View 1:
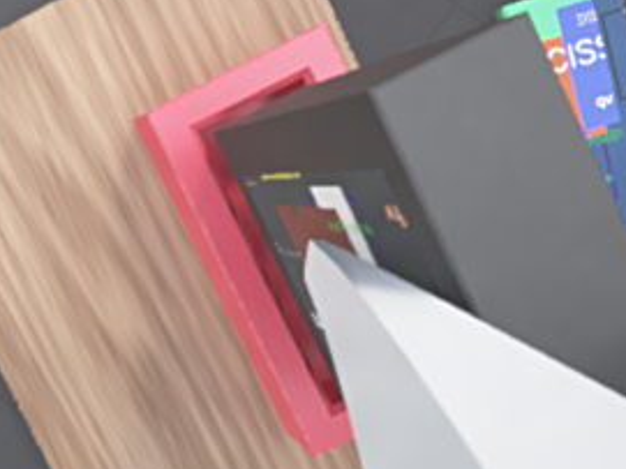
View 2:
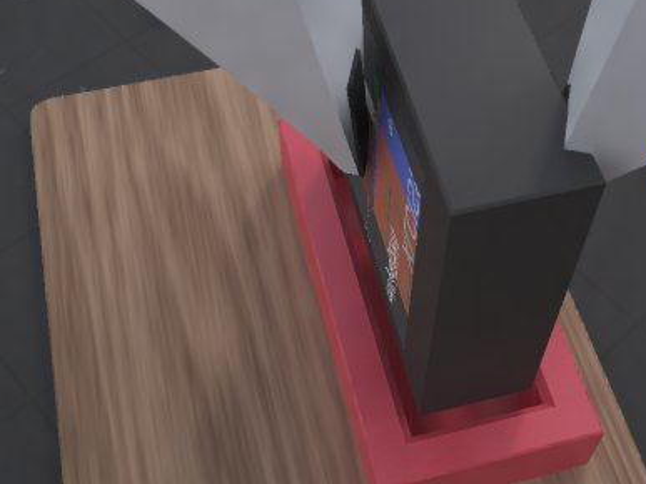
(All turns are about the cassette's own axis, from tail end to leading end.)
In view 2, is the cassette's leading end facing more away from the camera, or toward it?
Away
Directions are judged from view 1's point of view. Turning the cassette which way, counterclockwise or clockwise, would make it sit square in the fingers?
Clockwise
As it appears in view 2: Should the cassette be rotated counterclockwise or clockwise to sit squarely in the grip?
Clockwise
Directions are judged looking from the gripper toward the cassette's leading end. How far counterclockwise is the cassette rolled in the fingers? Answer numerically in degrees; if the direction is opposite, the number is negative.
27
